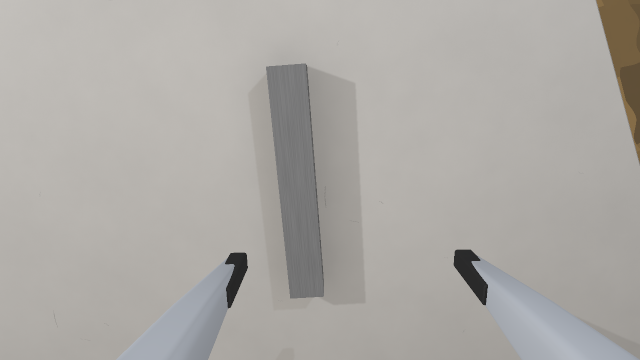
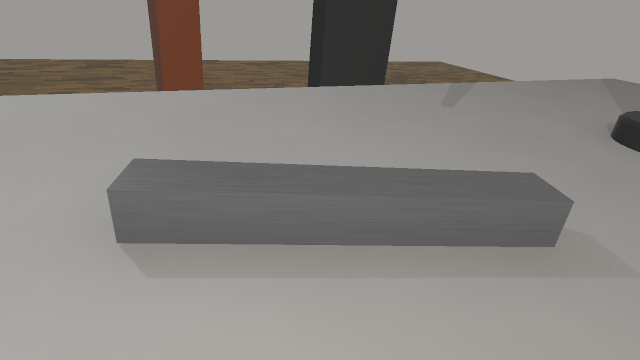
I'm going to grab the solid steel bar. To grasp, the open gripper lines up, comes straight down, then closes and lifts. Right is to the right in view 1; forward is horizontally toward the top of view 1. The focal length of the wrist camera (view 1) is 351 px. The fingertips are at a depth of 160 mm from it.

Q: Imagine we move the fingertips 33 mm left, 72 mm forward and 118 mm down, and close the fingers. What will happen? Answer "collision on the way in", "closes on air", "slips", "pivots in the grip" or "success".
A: pivots in the grip

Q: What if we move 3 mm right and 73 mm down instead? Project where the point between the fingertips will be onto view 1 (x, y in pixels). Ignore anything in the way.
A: (347, 208)

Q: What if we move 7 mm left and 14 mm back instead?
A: (333, 287)

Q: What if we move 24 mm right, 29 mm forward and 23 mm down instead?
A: (395, 185)

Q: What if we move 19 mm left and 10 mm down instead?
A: (309, 249)
